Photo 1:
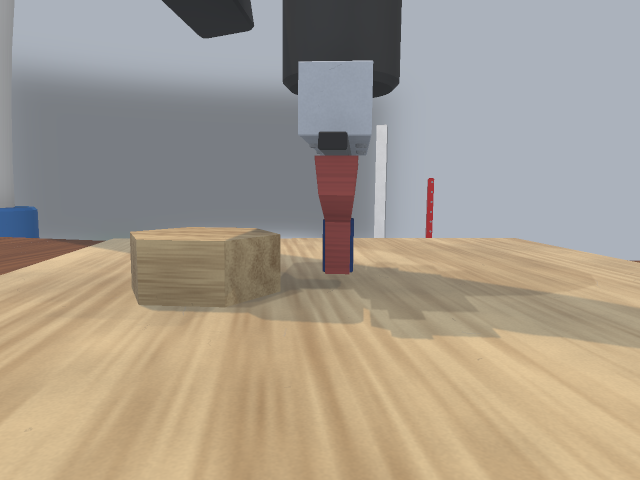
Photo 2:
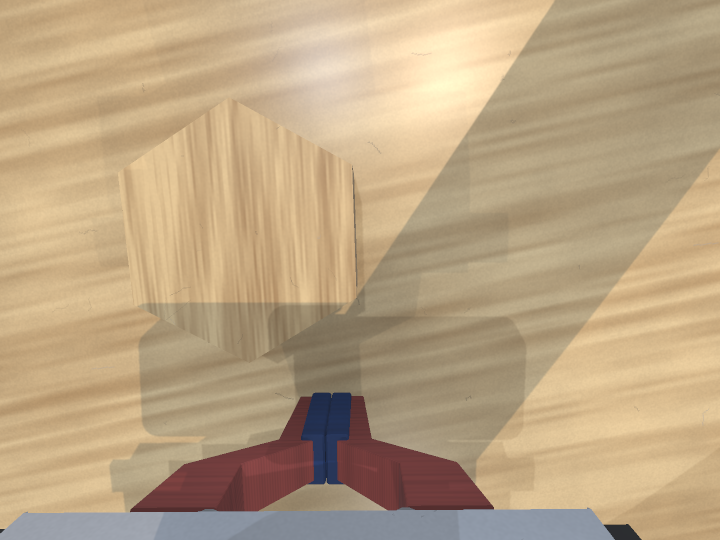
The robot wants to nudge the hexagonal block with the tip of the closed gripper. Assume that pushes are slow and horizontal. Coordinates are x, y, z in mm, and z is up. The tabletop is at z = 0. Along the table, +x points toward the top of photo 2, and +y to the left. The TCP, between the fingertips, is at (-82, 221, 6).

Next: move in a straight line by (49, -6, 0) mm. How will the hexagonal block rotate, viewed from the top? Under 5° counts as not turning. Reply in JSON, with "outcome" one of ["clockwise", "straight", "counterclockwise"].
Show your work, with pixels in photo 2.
The push goes from (332, 412) to (349, 258).
In photo 2, it goes mostly up.
The center of mass is at (253, 233). Projected to the push's height, it's at (258, 232).
The push's line passes right of the center of mass.
Pushing up, right of the center of mass, turns it counterclockwise.
Answer: {"outcome": "counterclockwise"}

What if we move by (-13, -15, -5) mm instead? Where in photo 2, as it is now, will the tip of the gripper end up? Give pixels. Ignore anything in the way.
(380, 442)

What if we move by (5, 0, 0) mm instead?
(332, 399)
